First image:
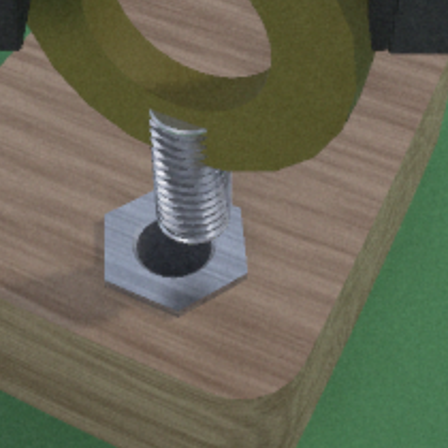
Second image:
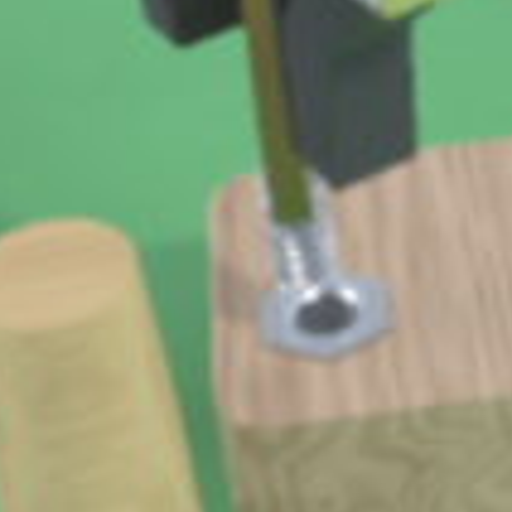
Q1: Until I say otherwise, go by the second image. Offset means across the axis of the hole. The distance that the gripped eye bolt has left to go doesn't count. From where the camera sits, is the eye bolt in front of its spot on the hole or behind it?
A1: in front
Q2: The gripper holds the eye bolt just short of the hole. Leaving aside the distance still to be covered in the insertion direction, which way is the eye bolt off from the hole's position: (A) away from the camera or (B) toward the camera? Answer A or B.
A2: B
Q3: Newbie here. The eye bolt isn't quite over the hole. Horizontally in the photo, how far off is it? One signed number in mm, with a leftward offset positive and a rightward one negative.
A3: +1.8 mm
